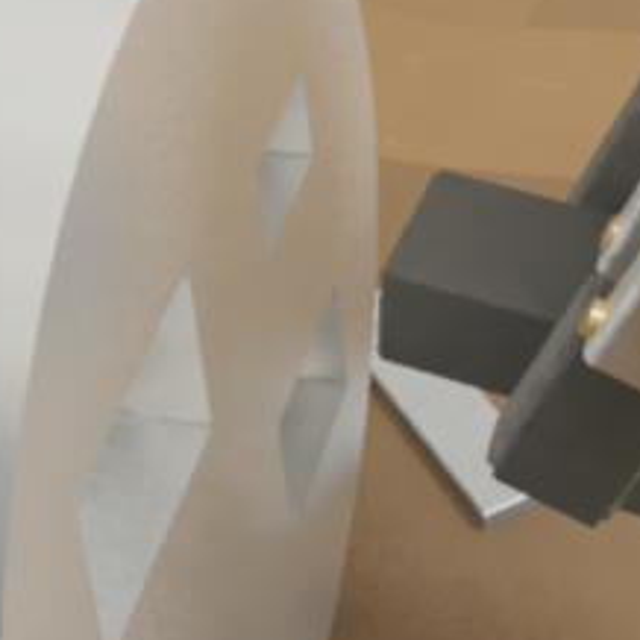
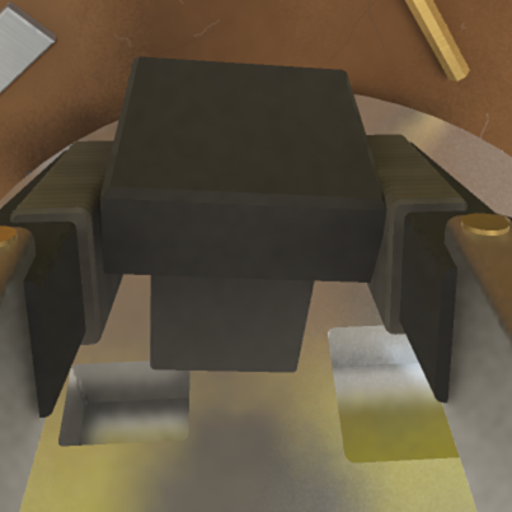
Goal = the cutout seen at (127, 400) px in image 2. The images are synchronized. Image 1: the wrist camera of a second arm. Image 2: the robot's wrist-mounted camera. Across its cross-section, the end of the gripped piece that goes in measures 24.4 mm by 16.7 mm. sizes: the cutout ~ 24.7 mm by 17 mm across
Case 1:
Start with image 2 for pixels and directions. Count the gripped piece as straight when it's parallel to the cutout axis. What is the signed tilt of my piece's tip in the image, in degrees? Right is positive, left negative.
-7°

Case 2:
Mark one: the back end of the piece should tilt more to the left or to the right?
left

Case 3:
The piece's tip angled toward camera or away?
toward

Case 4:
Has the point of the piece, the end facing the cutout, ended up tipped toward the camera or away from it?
Toward the camera

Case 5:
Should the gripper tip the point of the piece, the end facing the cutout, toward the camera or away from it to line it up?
Away from it

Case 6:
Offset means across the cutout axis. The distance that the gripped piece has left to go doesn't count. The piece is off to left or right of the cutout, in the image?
Right

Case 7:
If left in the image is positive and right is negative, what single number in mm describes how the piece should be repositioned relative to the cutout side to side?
+19 mm

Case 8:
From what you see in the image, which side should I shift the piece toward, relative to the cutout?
The left
